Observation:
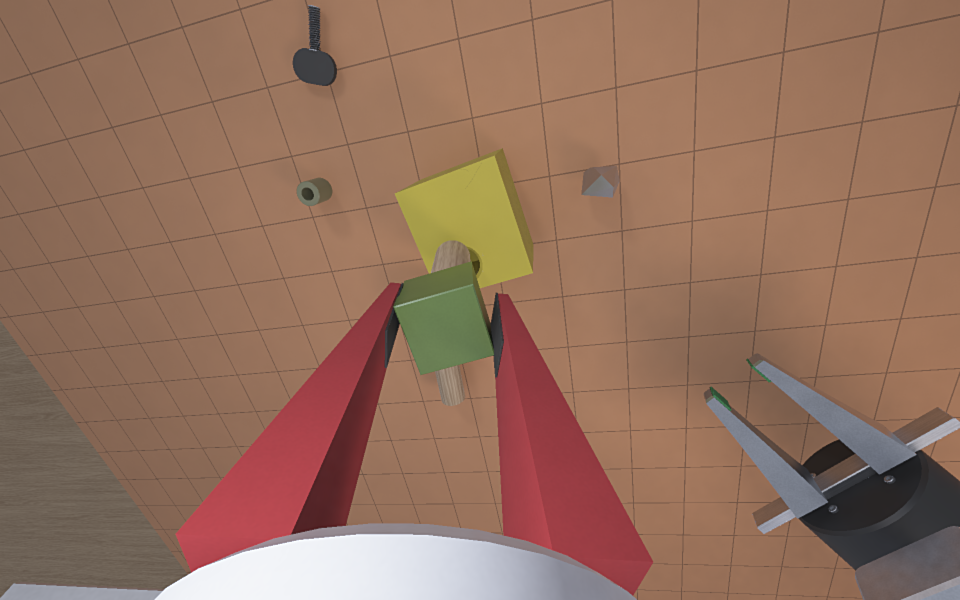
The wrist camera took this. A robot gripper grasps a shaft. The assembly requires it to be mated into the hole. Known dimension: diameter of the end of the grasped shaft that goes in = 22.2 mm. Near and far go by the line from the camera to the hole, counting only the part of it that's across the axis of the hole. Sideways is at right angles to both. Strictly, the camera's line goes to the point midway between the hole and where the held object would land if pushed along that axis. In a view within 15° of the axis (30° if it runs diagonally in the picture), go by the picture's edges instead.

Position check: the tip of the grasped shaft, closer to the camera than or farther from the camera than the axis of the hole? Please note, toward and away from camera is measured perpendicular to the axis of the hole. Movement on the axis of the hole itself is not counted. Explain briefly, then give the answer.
Tip at x=452, y=257, hole at x=462, y=265
Gap along the axis ≈ 3.8 mm
Pushed straight in, it lands at x=453, y=255
Its miss has a component of 4.6 px closer to the camera
Scale that way ≈ 1.43 px/mm
Offset = 4.6 / 1.43 = 3.2 mm
=> Closer
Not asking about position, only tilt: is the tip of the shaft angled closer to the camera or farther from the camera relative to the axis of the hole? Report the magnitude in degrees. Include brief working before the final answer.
Tip at x=452, y=257
50 mm back along its center line: x=450, y=282
If it were straight, that would be at x=434, y=287
The difference has a component of 11.4 px closer to the camera
At about 1.71 px/mm, that's 11.4 / 1.71 = 6.7 mm
Its tail end leans asin(6.7 / 50) = 8° that way, so its tip points farther from the camera
=> 8° farther
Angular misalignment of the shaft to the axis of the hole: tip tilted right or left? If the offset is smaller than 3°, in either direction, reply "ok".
Left
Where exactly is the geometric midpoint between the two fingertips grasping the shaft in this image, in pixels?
x=448, y=303
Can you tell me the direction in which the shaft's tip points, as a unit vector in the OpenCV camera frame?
[-0.03, -0.36, 0.93]
